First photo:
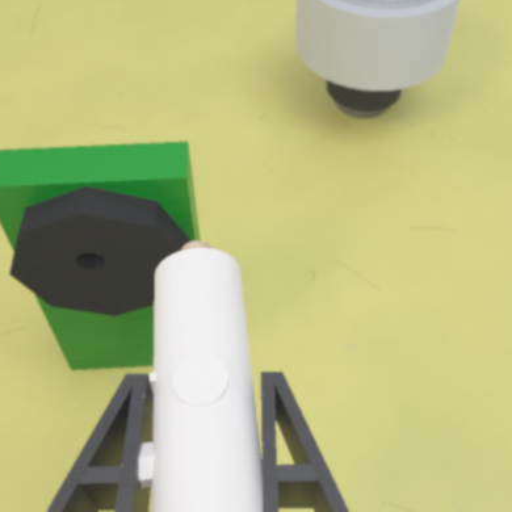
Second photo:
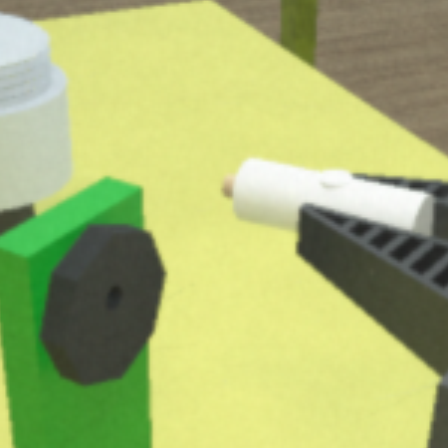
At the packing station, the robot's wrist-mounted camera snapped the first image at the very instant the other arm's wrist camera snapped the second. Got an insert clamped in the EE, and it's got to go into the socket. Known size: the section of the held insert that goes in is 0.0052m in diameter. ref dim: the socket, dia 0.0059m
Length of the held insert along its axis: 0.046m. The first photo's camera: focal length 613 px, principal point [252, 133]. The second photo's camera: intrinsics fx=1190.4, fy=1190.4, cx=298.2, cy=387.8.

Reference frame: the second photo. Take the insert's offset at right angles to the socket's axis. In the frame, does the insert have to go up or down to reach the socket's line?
It has to go down in the frame.

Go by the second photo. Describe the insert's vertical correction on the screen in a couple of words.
Move it down

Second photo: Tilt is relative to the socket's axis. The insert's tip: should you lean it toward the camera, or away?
away

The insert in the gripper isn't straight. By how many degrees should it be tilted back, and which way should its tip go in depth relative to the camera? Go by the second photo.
1.6°, tip away from the camera

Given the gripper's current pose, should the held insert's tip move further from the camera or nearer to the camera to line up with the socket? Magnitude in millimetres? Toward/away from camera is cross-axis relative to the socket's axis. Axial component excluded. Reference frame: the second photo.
Nearer, 8 mm

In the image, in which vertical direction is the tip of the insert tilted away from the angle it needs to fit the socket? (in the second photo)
Down
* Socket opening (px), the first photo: [90, 261]
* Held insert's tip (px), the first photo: [196, 250]
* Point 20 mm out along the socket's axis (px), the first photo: [74, 352]
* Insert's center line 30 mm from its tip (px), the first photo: [205, 433]
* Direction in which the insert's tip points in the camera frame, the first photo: [-0.11, -0.65, 0.75]
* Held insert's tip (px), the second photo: [227, 185]
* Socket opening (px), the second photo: [114, 298]
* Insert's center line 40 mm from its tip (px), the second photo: [395, 221]
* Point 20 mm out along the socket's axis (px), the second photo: [189, 324]
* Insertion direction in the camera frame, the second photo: [-0.87, -0.31, 0.39]
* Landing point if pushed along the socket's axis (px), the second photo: [174, 170]
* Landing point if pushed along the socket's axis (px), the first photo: [197, 186]

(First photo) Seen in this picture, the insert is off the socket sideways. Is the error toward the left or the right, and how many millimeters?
Toward the right, 19 mm
